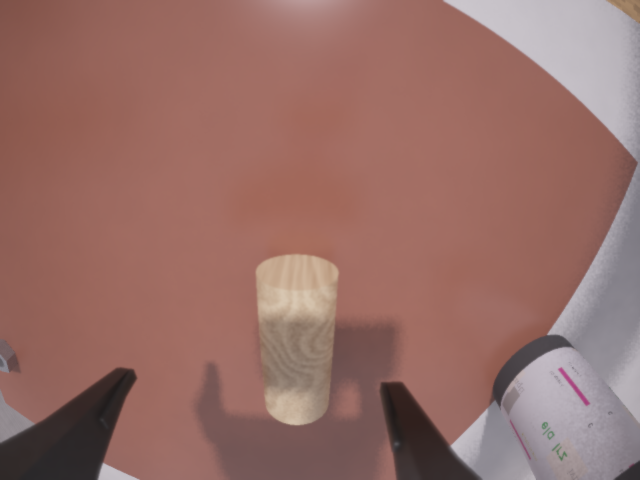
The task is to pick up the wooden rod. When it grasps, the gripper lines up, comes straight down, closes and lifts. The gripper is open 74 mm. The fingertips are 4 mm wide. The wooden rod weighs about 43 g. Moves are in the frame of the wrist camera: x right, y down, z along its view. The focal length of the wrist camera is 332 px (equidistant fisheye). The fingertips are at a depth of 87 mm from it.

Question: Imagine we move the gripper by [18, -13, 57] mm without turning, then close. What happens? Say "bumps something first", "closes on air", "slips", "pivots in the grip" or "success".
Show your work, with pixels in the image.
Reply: Open fingertips: [232, 303] and [397, 304]
Their height above the table: 16 mm
Way in: clear.
The fingers overlap it by 18 mm from their tips.
Width at the pads: 34 mm
Once gripped, the pads press on it about 5° from head-on.
Weight: about 43 g
Center of mass: [296, 345], 22 mm horizontally from the middle of where it's gripped
The pads can hold that.
Answer: success
